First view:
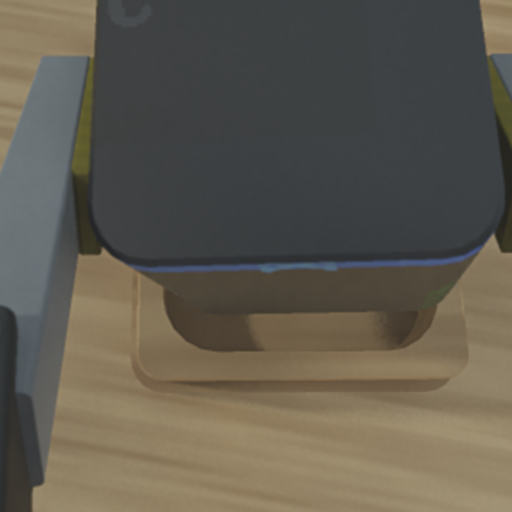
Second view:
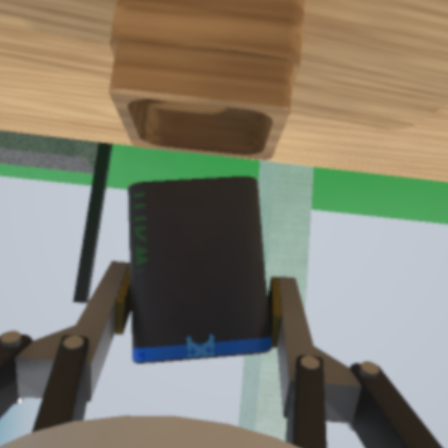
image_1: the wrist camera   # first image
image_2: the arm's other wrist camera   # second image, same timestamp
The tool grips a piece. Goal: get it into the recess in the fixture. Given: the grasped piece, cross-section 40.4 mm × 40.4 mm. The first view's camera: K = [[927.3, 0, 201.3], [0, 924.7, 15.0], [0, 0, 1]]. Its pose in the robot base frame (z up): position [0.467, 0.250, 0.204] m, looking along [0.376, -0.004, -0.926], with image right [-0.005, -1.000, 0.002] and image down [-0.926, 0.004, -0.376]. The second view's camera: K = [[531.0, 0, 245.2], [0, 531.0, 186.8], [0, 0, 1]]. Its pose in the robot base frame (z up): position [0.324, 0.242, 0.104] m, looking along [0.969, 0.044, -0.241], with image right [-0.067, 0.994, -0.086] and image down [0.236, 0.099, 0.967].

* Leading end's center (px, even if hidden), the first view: (309, 175)
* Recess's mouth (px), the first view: (296, 210)
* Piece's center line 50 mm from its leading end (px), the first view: (284, 66)
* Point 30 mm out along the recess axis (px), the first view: (317, 172)
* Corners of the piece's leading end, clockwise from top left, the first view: (184, 63), (427, 49), (454, 305), (184, 310)
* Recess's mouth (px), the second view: (201, 130)
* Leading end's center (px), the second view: (194, 192)
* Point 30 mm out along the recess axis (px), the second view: (191, 216)
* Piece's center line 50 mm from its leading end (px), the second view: (203, 347)
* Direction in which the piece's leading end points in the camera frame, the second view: [-0.07, -0.97, 0.22]
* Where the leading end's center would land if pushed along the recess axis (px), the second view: (201, 131)
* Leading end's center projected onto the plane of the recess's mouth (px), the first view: (296, 202)

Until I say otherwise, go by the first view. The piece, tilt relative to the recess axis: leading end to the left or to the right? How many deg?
Right, 9°

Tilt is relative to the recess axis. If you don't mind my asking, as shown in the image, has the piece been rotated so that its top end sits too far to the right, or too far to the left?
Its top end sits 9° too far to the left.

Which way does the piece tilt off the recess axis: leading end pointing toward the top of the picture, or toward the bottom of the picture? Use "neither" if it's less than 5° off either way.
neither

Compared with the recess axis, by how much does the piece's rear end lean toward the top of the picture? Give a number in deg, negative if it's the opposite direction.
+1

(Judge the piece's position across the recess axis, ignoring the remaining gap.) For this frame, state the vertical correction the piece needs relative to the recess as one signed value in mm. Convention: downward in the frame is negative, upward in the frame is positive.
-1.4 mm

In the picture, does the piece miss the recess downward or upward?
It misses upward in the picture.
